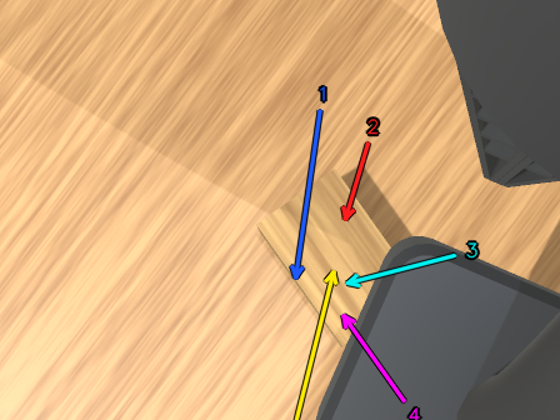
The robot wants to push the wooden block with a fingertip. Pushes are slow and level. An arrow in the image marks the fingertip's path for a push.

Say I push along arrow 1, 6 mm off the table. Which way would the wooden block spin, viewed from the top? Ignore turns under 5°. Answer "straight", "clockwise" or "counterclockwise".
counterclockwise
